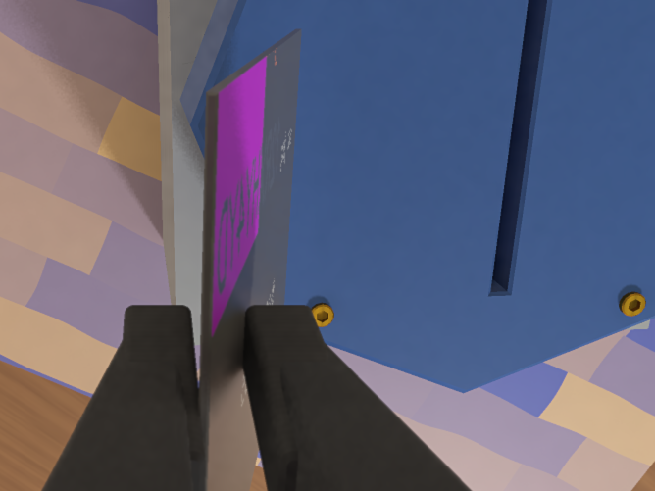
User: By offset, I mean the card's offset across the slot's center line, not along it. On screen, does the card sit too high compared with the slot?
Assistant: No
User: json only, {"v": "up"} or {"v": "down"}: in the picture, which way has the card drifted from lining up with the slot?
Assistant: {"v": "down"}
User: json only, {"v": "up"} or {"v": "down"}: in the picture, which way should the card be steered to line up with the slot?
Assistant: {"v": "up"}
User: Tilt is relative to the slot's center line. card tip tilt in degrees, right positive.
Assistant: 14
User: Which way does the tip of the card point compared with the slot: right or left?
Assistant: Right
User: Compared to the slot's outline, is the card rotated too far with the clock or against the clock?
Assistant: with
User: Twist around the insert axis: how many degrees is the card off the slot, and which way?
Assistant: 2°, clockwise
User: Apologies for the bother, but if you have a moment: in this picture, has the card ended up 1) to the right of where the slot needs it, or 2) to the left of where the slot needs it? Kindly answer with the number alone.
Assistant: 2
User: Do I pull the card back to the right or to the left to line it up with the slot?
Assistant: right
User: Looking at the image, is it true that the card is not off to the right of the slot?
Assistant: Yes
